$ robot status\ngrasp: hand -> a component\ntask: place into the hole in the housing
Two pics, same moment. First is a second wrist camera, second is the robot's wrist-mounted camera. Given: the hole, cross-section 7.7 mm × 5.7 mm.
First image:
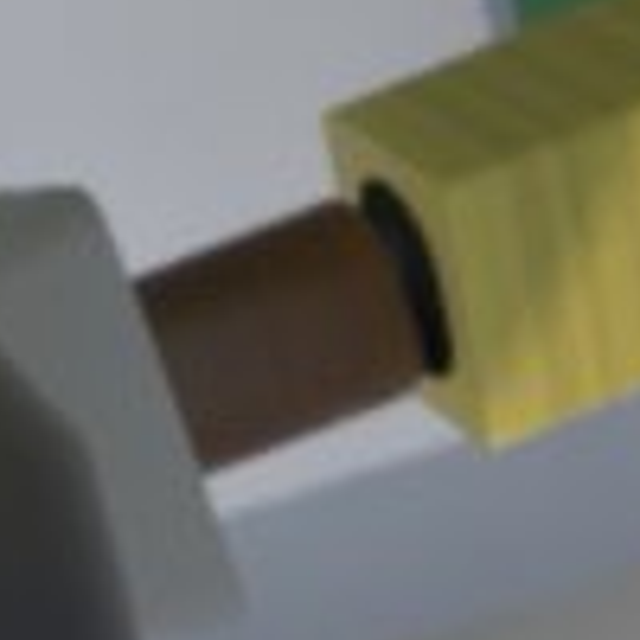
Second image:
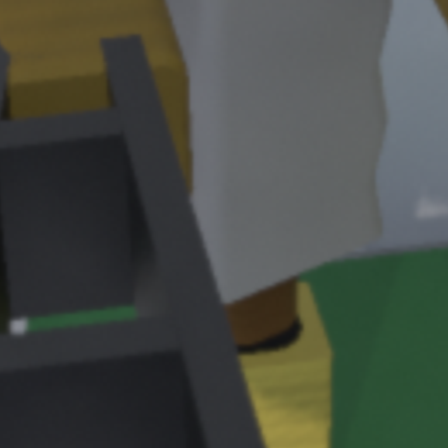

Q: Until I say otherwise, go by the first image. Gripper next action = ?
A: Turn the component 21° clockwise, as seen from its rear end. Then guide it straight in.
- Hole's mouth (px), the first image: (405, 279)
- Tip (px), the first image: (374, 295)
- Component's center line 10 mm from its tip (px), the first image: (94, 407)
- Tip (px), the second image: (250, 316)
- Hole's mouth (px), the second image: (251, 327)
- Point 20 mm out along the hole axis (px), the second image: (250, 114)
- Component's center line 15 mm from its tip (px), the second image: (250, 157)
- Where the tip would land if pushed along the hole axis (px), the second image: (250, 327)
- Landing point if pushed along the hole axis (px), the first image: (406, 281)
